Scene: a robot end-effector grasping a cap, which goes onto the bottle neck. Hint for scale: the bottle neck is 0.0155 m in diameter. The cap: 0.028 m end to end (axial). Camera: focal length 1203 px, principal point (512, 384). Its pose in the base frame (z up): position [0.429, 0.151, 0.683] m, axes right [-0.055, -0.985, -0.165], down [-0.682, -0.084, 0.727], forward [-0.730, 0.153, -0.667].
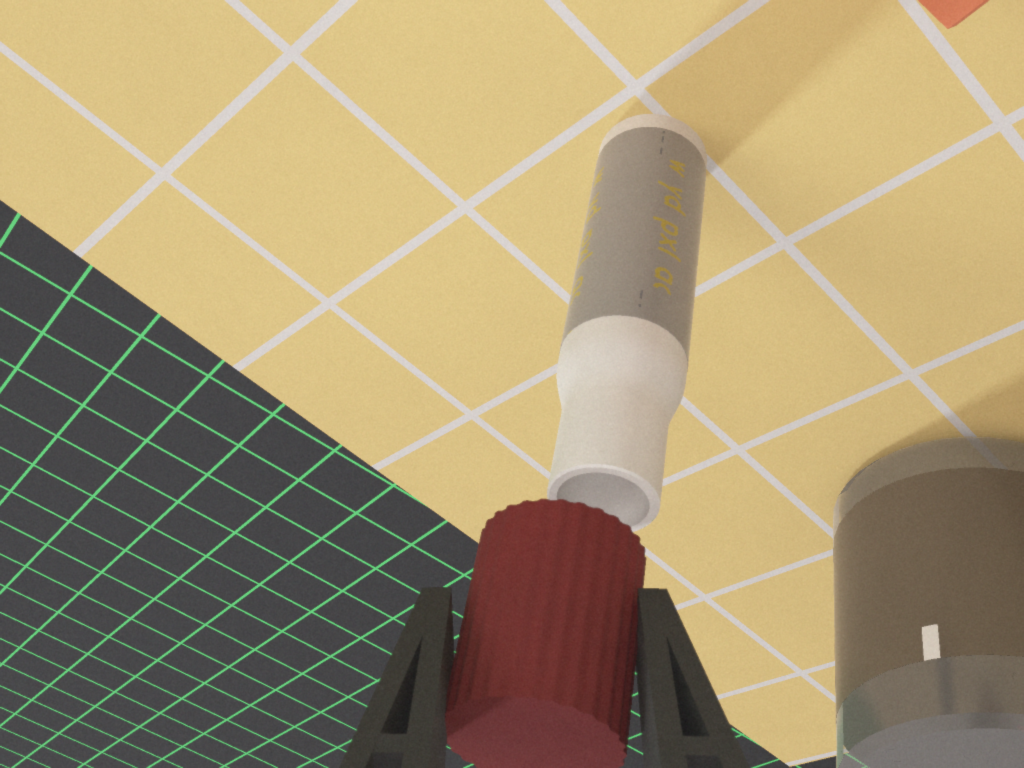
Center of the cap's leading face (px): (562, 550)
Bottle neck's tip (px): (602, 502)
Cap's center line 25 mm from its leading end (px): (535, 721)
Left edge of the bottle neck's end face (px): (546, 493)
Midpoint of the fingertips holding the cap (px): (544, 620)
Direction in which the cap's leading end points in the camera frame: [0.16, -0.73, 0.67]
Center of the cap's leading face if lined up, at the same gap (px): (596, 547)
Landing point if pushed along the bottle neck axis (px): (570, 504)

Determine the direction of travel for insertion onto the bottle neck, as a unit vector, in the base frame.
[0.00, 0.00, -1.00]

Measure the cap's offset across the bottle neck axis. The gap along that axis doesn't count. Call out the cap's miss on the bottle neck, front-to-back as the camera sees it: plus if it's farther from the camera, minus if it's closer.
+1.8 mm

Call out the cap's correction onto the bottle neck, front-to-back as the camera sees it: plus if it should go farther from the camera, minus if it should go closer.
-1.8 mm

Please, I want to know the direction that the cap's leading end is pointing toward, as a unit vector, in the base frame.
[0.00, 0.01, -1.00]

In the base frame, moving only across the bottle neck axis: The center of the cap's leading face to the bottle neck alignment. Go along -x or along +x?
+x

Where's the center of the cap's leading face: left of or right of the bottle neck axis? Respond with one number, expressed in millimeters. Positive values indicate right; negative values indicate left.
-4.3

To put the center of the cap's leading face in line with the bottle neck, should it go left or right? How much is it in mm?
Right, 4.3 mm
